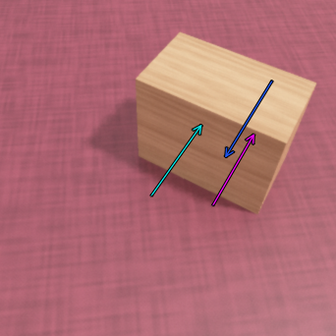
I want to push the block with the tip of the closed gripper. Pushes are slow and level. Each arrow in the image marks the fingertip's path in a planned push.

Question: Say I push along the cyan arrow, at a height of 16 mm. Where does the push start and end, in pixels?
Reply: From (151, 195) to (200, 125)

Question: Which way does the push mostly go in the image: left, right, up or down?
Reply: up

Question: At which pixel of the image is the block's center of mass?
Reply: (218, 123)

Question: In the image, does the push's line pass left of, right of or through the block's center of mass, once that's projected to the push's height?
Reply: Left of it

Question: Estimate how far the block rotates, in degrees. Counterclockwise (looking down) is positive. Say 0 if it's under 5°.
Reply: -23
